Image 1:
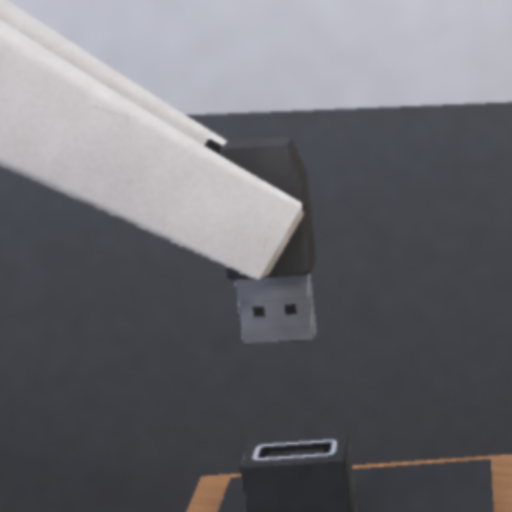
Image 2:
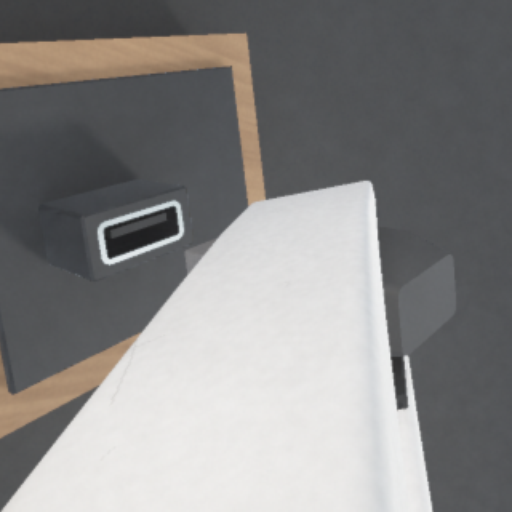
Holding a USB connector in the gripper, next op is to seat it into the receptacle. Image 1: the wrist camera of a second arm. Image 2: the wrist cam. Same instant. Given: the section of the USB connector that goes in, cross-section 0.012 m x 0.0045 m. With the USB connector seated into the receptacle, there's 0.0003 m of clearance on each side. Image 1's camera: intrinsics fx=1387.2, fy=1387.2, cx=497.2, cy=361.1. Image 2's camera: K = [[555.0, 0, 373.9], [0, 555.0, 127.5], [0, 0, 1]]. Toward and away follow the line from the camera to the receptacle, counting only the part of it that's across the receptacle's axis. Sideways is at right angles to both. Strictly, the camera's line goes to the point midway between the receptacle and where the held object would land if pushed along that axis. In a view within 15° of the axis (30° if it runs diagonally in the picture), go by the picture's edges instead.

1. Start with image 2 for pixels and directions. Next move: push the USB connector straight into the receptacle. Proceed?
Yes. It's lined up and straight, so push it straight in.
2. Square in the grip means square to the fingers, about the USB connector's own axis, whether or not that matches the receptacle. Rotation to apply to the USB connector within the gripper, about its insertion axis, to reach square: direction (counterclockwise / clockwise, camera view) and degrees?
counterclockwise, 12°
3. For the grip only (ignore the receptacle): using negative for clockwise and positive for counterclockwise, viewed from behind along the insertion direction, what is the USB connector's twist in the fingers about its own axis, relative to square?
-12°
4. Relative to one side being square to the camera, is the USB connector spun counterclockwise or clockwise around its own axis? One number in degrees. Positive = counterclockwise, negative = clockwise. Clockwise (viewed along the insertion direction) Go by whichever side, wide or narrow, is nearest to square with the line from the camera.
30
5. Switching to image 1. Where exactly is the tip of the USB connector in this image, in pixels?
(280, 338)
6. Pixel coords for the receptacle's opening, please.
(295, 450)
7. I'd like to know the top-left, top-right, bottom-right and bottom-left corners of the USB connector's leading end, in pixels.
(246, 336), (316, 331), (314, 340), (242, 345)
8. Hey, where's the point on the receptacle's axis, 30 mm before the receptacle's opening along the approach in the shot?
(274, 285)
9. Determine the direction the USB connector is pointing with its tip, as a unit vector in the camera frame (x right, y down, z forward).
[0.06, 0.94, 0.34]
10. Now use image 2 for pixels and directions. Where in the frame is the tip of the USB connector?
(222, 251)
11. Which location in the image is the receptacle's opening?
(143, 231)
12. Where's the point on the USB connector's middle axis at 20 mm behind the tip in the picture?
(331, 278)
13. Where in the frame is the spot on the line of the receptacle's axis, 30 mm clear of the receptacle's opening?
(270, 263)
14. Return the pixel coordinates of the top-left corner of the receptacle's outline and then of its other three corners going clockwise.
(102, 227), (175, 204), (179, 234), (107, 260)
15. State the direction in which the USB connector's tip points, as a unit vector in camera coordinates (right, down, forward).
[-0.80, -0.02, 0.60]
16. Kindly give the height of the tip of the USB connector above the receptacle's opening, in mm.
20.6
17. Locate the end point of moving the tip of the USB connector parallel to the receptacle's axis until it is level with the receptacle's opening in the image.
(142, 230)
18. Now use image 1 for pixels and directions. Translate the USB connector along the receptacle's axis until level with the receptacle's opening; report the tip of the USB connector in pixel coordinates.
(294, 450)
